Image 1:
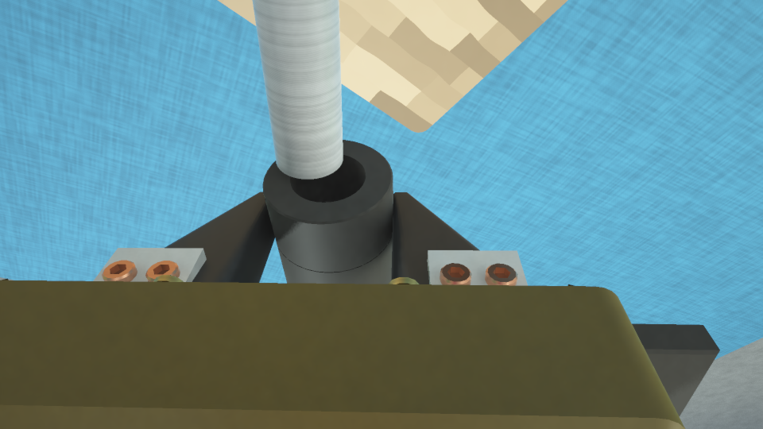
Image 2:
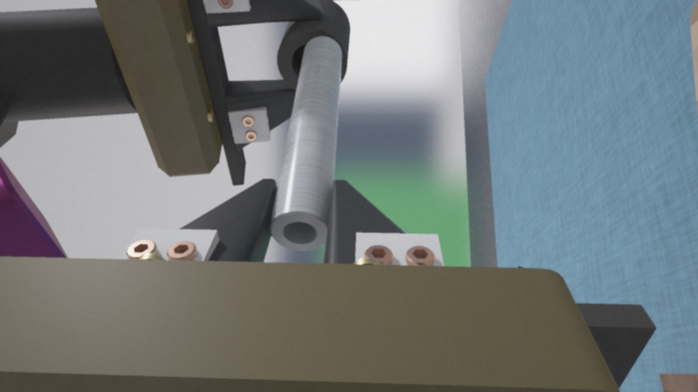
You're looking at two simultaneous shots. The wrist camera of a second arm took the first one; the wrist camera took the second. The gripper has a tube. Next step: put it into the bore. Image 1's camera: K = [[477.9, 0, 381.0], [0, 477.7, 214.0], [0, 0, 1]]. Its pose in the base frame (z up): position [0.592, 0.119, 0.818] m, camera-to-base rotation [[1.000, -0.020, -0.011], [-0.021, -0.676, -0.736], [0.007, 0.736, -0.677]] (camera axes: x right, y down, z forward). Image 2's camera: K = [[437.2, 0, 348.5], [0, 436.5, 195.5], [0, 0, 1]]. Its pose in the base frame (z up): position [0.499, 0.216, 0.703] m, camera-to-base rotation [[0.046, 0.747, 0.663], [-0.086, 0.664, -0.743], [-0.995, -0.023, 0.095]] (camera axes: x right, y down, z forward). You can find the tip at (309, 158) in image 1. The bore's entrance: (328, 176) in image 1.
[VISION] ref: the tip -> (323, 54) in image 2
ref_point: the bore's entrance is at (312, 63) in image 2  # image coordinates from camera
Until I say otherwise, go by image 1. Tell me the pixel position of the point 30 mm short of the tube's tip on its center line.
(299, 32)

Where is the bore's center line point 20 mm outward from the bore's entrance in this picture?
(318, 99)

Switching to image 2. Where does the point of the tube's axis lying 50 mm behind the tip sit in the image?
(313, 126)

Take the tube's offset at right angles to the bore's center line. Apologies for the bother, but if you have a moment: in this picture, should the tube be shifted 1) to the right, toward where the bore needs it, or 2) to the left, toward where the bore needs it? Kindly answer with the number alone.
2

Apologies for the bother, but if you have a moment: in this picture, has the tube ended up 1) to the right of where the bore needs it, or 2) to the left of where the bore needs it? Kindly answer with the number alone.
1

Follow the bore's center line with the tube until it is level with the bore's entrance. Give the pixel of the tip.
(323, 53)

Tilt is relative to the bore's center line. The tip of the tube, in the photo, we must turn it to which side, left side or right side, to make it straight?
right

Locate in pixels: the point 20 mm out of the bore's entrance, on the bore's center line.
(307, 86)

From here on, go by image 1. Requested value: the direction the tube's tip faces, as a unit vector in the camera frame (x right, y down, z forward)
[-0.04, 0.72, 0.69]

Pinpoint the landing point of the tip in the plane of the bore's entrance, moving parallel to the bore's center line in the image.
(310, 163)

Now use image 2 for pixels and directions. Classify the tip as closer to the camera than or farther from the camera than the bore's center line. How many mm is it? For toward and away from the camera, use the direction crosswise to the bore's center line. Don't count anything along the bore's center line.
closer, 5.8 mm

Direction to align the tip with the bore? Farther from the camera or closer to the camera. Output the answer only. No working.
farther

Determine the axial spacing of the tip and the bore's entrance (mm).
1.5 mm

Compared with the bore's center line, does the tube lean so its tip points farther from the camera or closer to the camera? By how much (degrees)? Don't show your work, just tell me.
closer, 3°

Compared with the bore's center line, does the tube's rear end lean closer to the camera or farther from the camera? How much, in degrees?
farther, 3°

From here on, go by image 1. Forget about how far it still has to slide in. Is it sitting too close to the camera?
No

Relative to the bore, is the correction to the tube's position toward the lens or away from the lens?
Toward the lens
